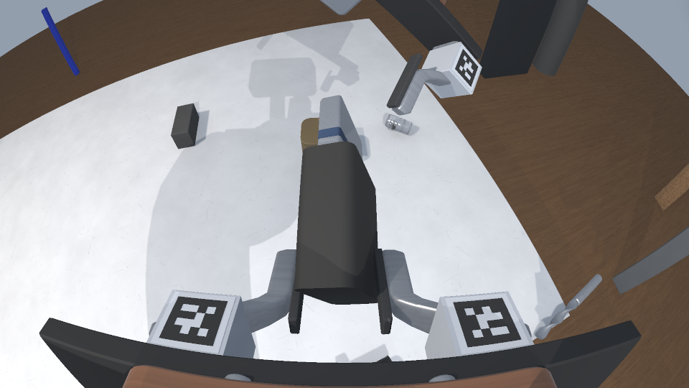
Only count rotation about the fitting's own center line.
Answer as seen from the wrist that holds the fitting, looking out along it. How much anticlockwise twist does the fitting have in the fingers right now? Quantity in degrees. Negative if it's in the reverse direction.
17

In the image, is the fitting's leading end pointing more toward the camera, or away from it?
Away

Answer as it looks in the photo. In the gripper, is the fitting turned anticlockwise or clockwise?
Anticlockwise

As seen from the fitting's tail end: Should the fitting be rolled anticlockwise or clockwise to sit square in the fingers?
Clockwise
